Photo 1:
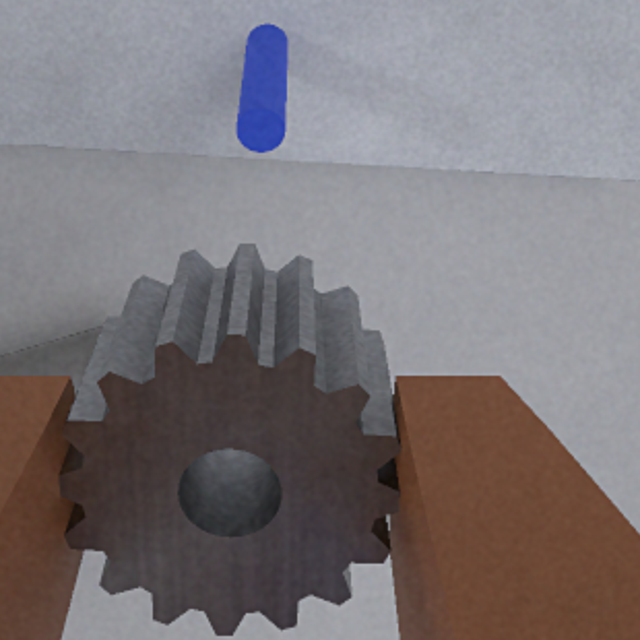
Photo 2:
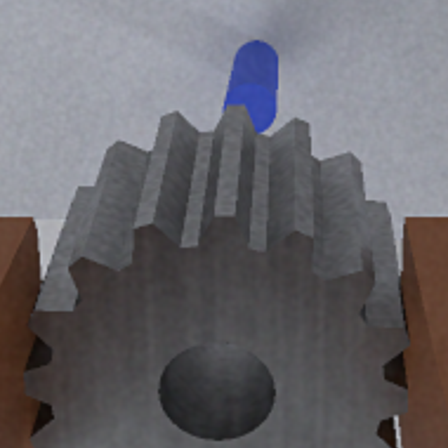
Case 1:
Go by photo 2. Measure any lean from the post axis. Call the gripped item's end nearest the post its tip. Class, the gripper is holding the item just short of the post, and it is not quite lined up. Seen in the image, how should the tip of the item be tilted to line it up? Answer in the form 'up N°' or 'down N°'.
down 11°

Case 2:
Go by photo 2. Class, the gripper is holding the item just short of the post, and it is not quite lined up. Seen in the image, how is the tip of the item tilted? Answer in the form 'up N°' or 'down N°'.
up 11°
